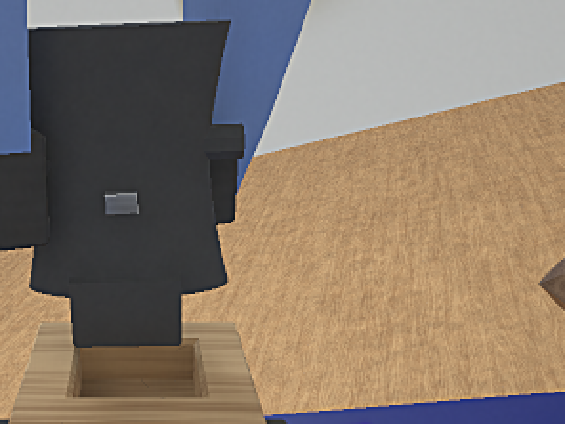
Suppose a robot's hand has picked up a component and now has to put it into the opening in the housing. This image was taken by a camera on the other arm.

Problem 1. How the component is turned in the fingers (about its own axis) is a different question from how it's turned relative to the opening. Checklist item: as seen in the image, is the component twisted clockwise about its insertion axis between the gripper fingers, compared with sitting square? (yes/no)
Yes

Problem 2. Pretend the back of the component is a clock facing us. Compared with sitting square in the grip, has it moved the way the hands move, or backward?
It has moved the way the hands move, 25°.

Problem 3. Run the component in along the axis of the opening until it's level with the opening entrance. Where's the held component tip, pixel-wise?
[130, 347]

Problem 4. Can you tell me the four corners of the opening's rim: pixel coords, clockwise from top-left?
[80, 339], [193, 339], [203, 394], [71, 394]

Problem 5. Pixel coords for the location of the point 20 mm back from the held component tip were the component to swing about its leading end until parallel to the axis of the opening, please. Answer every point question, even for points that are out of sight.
[129, 196]

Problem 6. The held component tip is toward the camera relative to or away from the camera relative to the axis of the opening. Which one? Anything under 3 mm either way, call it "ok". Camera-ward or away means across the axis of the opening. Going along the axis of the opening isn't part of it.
Away

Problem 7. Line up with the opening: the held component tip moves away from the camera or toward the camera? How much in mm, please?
Toward, 6.2 mm

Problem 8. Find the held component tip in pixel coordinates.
[130, 325]

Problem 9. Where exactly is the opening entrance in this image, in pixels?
[137, 365]

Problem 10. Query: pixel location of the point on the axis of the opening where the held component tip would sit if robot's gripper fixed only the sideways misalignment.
[137, 342]

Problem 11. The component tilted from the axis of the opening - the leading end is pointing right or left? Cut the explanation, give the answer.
Right

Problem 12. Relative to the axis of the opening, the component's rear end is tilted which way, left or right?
Left

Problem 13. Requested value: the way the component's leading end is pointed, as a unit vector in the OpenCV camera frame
[0.04, 0.92, 0.39]

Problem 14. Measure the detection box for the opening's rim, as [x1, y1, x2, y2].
[71, 339, 203, 394]
